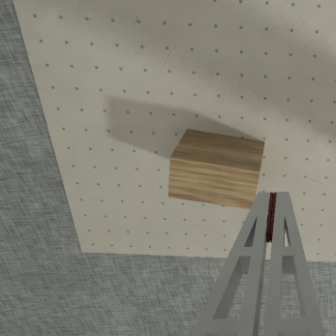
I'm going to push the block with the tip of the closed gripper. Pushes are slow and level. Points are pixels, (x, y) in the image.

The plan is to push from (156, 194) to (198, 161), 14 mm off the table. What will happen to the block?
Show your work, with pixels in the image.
In the image, it goes mostly right.
The center of mass is at (219, 167). Projected to the push's height, it's at (221, 161).
The push's line passes above the center of mass.
Pushing right, above the center of mass, turns it clockwise.
Answer: It slides, and turns clockwise by about 25° (seen from above).
